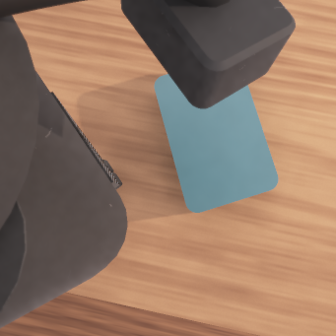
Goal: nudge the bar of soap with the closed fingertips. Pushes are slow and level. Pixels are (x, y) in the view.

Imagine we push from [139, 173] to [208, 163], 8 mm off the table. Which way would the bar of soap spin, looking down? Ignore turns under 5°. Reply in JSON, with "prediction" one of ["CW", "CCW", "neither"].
{"prediction": "CCW"}
